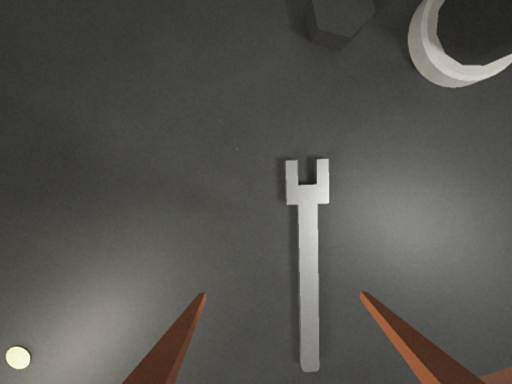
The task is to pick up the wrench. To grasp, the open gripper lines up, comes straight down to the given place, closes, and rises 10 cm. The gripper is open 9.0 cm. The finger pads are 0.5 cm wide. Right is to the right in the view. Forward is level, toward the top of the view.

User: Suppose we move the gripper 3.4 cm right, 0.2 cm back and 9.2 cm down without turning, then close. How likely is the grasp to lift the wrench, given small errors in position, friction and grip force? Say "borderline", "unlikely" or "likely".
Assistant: likely
